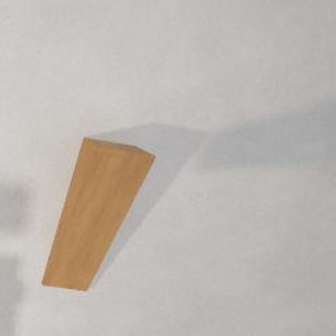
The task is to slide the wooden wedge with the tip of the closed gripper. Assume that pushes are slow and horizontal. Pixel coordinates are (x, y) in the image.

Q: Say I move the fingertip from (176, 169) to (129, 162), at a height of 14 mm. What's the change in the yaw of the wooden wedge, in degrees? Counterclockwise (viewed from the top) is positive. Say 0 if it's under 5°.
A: 13
